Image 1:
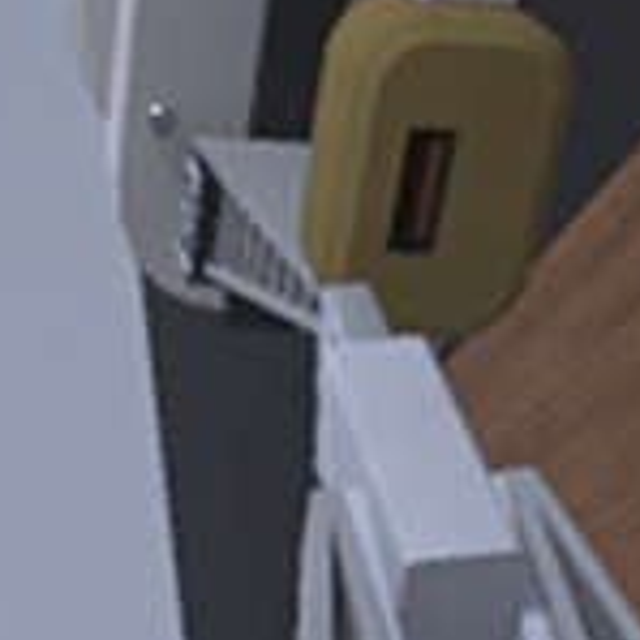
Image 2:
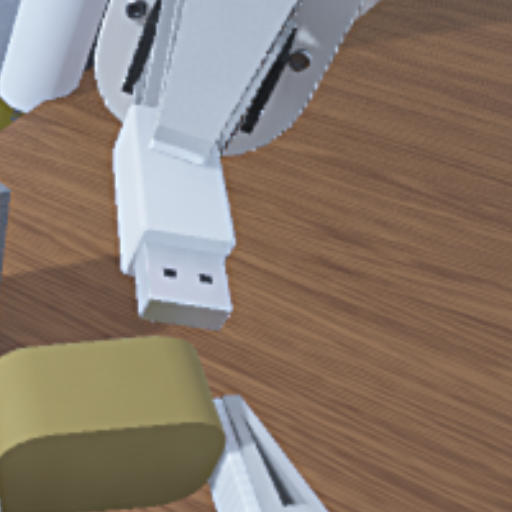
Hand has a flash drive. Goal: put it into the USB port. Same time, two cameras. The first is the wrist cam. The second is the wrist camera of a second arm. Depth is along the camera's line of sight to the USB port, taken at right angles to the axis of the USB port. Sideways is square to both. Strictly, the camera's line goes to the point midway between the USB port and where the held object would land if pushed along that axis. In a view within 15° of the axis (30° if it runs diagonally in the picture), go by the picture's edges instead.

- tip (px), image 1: (342, 336)
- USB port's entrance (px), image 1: (421, 192)
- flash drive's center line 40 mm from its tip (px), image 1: (444, 592)
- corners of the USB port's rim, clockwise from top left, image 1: (408, 125), (460, 129), (433, 256), (383, 253)
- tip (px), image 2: (185, 315)
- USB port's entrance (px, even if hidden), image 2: (85, 368)
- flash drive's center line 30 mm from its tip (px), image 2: (168, 184)
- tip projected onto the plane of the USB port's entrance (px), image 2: (191, 332)
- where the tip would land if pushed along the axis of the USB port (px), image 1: (336, 325)

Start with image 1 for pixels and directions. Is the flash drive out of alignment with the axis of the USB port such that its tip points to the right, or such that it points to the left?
left

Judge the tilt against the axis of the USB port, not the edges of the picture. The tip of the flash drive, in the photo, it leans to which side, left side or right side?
left

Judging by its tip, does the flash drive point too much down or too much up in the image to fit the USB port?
up

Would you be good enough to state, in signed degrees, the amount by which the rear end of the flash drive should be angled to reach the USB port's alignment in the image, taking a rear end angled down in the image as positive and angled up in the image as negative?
-11°

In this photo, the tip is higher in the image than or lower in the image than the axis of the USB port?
lower

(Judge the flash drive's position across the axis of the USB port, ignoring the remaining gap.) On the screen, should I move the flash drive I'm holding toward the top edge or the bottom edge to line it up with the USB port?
top

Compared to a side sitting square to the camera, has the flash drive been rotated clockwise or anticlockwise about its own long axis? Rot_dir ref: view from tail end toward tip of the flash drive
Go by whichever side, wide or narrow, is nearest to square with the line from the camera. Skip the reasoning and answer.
clockwise

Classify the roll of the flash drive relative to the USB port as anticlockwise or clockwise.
anticlockwise

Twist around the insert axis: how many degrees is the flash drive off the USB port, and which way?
9°, counterclockwise
